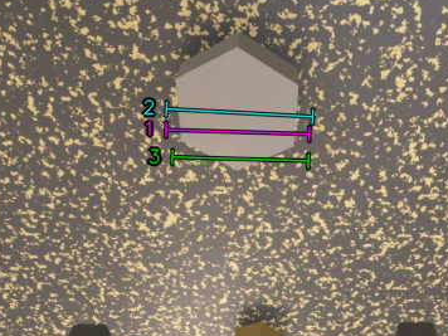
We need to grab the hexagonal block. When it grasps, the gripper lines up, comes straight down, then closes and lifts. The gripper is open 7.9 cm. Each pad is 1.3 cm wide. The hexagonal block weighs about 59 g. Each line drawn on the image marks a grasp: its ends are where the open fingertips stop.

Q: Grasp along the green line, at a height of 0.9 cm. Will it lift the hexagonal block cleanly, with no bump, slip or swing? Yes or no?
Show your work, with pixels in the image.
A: Open fingertips: (172, 156) and (308, 160)
Way in: clear.
The fingers overlap it by 1.1 cm from their tips.
They only catch its edge, so the first finger pushes it aside.
Answer: No
